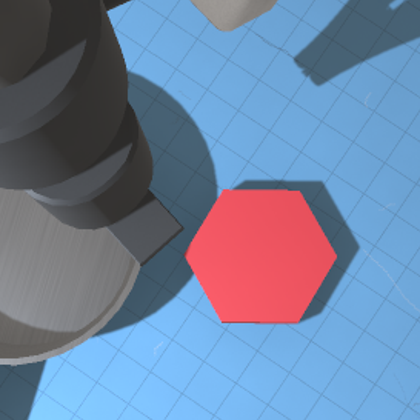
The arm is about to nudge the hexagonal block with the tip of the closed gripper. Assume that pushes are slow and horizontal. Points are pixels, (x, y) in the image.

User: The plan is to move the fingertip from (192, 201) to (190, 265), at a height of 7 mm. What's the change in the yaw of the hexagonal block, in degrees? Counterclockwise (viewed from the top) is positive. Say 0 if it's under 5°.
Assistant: 20
